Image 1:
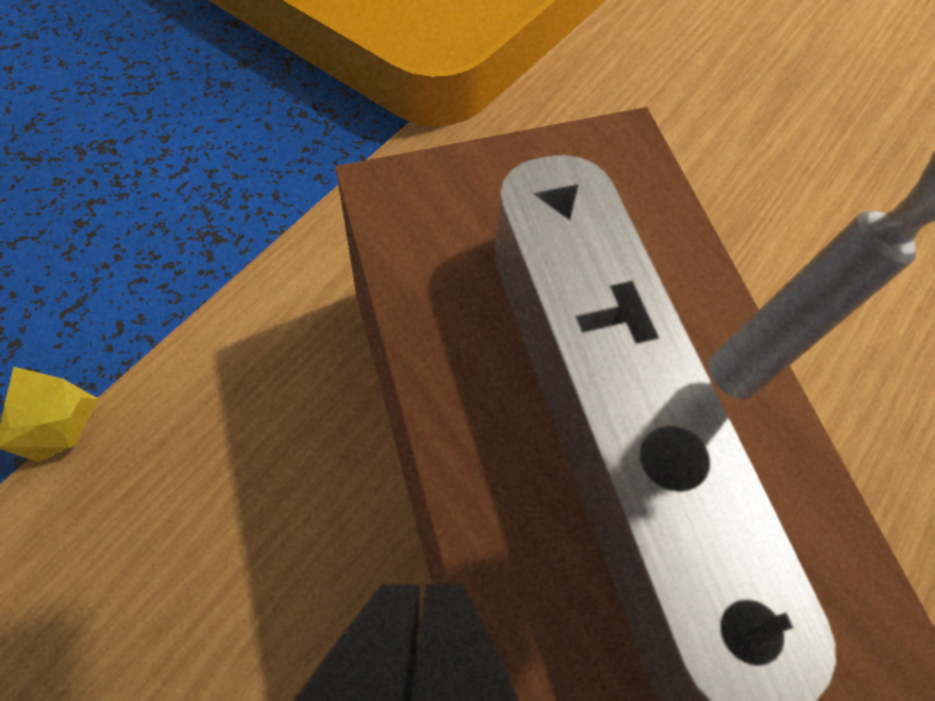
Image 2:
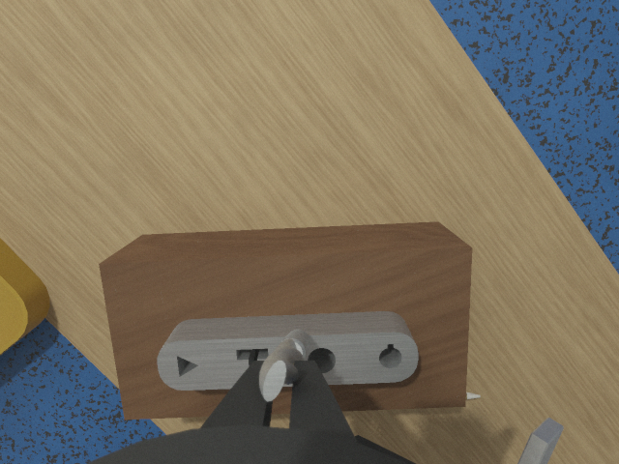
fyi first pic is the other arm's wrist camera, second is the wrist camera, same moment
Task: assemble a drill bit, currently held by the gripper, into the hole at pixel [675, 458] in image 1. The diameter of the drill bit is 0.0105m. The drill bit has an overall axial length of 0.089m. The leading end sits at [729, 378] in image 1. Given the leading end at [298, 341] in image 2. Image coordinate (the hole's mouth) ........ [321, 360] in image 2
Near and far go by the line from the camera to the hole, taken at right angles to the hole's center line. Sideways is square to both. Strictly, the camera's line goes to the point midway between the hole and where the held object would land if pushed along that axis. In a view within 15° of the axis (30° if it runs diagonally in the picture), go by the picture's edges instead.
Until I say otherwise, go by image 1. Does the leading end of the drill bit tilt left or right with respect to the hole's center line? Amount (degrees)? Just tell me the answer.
Left, 12 degrees

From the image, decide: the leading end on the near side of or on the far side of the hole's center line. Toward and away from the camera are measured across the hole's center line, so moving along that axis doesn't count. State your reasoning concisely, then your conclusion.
Image 1: leading end at [729, 378], hole at [675, 458]
Image 2: leading end at [298, 341], hole at [321, 360]
Let g be the gap along the axis, d the offset away from image 1's camera, and s the offset to the right in image 1
s ≈ 0.5 mm
In image 1 it looks 17.9 mm out along the axis: 0.46 g + 0.89 d = 17.9
In image 2 it looks -8.8 mm out along the axis: 0.5 g - 0.69 d - 0.53 s = -8.8
Solving: g = 6.2 mm, d = 16.9 mm
Answer: Far side

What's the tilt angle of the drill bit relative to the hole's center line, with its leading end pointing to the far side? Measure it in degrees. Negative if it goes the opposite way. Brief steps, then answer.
If it were straight, the drill bit would be seen about 34° from end-on
It's seen about 53° from end-on
Its back end leans 53 - 34 = 19° to the far side, so its leading end points to the near side
Answer: -19
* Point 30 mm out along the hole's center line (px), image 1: [724, 380]
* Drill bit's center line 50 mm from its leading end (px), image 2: [288, 357]
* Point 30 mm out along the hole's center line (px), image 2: [323, 399]
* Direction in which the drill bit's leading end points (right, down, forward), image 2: [0.04, 0.13, 0.99]
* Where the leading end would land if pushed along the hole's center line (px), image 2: [298, 334]
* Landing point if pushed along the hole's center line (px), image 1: [719, 393]

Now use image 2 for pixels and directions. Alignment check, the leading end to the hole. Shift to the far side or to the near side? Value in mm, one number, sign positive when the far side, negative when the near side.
13.2

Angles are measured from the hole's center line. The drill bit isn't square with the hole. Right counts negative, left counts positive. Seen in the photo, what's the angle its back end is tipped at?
2°
